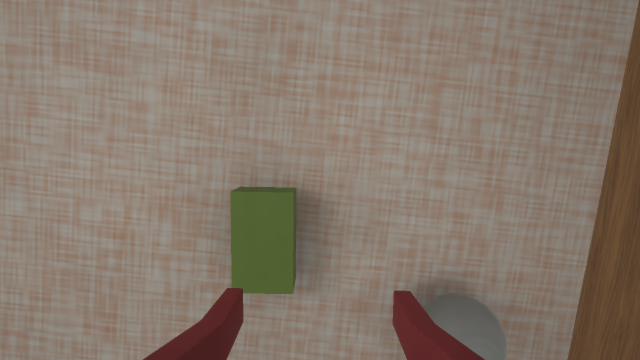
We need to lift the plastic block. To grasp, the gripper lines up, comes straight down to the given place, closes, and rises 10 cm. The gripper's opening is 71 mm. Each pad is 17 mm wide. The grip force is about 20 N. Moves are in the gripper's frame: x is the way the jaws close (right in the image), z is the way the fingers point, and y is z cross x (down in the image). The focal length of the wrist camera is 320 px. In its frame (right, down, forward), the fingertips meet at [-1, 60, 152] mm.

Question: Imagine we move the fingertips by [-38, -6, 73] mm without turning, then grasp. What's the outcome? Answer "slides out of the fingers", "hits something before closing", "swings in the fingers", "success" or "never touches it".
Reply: success
